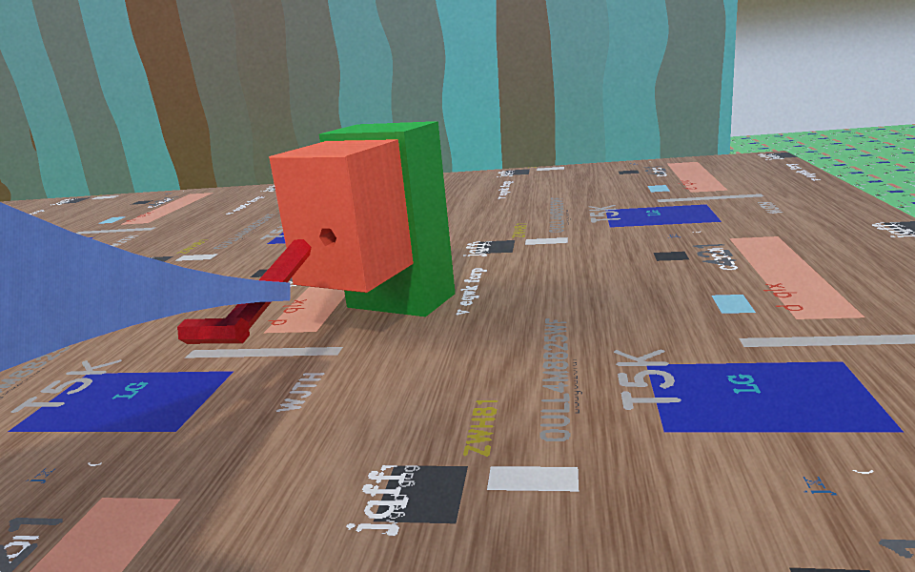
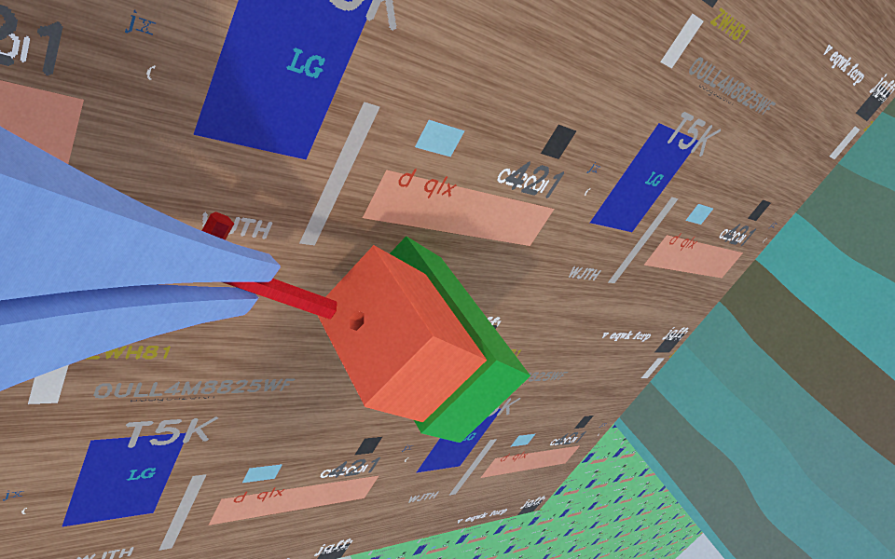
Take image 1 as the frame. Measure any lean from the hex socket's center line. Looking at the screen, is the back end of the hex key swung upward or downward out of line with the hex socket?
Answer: downward
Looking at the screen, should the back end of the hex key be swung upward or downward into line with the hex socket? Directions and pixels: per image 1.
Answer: upward
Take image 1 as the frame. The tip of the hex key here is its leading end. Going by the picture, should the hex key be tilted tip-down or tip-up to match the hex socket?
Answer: tip-down
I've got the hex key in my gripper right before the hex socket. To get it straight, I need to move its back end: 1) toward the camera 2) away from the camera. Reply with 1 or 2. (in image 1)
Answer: 2
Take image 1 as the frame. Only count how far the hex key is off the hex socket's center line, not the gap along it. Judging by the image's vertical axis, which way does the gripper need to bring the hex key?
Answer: Down
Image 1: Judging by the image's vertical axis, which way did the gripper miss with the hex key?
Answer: Up
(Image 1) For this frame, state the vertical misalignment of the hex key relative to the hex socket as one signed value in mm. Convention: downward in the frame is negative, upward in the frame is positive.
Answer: +0.7 mm
